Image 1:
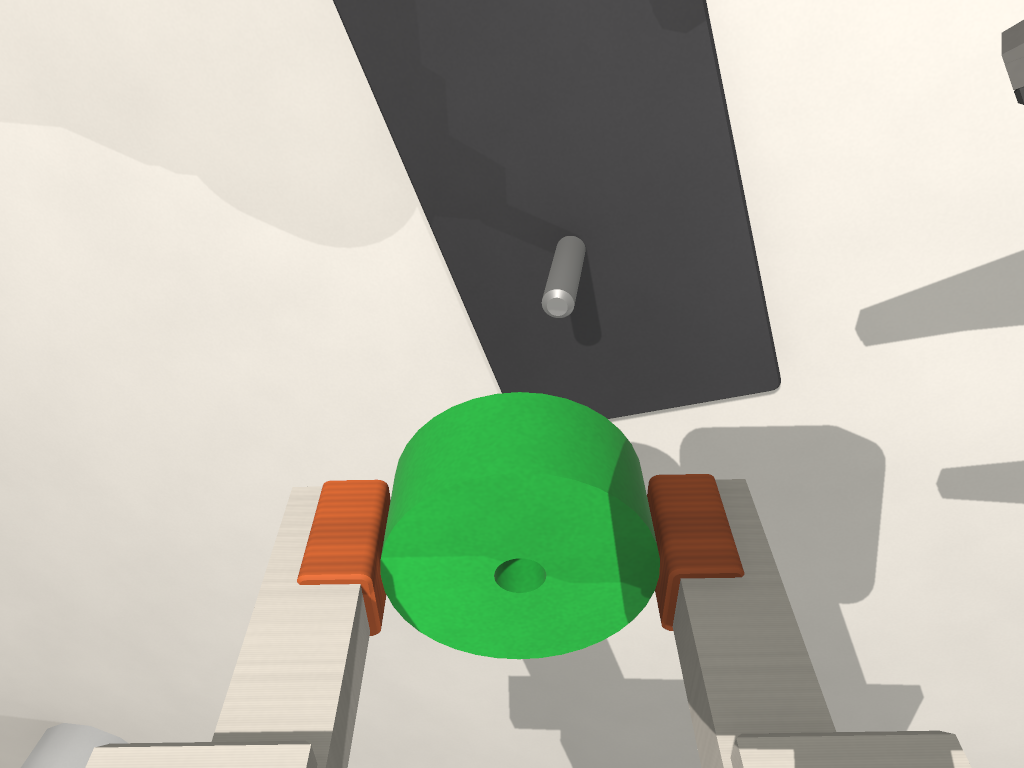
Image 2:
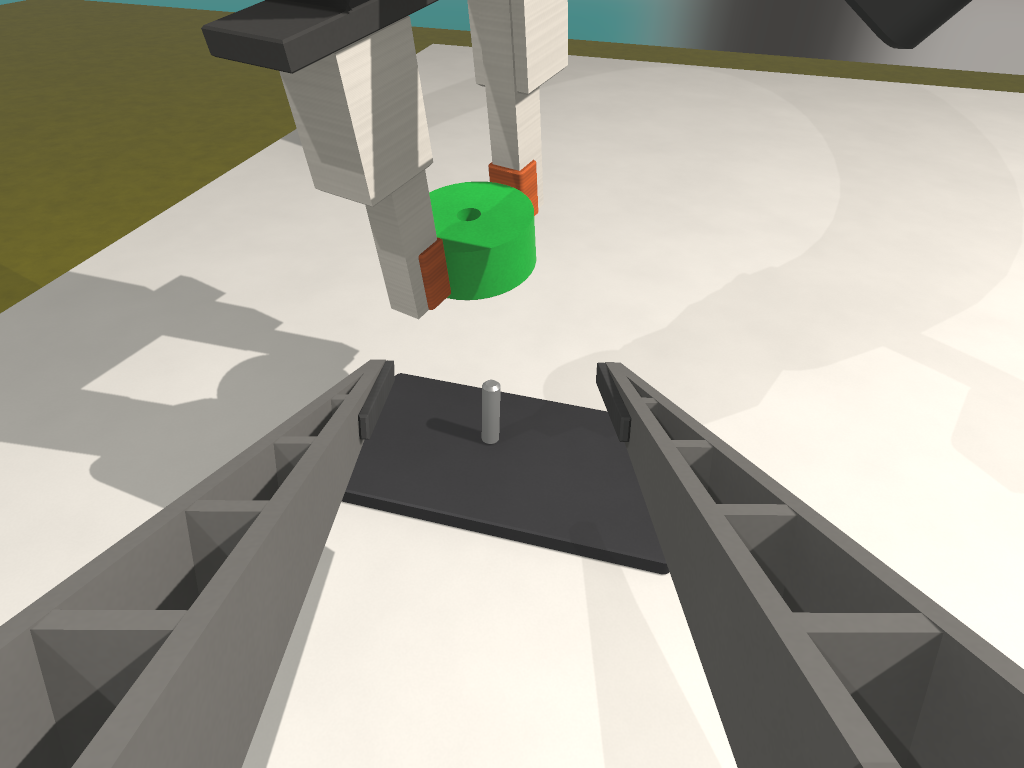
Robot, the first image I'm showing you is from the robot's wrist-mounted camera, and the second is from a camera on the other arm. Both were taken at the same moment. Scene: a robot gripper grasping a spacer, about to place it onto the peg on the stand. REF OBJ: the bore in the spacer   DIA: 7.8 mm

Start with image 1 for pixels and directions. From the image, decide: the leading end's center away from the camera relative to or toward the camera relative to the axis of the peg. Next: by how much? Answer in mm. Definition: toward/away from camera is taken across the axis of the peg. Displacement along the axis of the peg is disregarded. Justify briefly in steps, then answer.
Image 1: leading end at (518, 490), peg at (557, 306)
Image 2: leading end at (474, 262), peg at (491, 383)
Let g be the gap along the axis, d the offset away from image 1's camera, and s the offset to the right in image 1
s ≈ 0.8 mm
In image 1 it looks 31.2 mm out along the axis: 0.51 g + 0.86 d = 31.2
In image 2 it looks 40.6 mm out along the axis: 0.79 g + 0.43 d - 0.44 s = 40.6
Solving: g = 47.4 mm, d = 8.2 mm
Answer: 8.2 mm away

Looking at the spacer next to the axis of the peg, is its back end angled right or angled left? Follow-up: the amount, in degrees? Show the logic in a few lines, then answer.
Leading end at (518, 490)
10 mm back along its center line: (519, 534)
If it were straight, that would be at (508, 533)
The difference has a component of 10.8 px right
At about 6.36 px/mm, that's 10.8 / 6.36 = 1.7 mm
Its back end leans asin(1.7 / 10) = 10° that way, so its leading end points left
Answer: 10° right

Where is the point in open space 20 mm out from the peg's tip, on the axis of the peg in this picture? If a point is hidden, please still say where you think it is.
(544, 359)

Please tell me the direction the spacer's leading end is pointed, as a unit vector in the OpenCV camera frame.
[-0.01, -0.59, 0.81]

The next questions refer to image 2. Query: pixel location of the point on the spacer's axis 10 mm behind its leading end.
(471, 236)

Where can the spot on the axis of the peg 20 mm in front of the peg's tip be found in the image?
(492, 338)

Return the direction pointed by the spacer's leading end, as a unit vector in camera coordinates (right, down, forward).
[0.07, 0.70, 0.71]

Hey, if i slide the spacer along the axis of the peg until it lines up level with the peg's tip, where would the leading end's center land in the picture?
(474, 374)

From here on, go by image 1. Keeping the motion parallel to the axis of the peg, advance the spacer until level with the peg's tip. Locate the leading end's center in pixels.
(553, 339)

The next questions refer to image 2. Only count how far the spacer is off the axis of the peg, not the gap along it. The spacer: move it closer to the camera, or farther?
Closer

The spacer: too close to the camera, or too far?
Too far
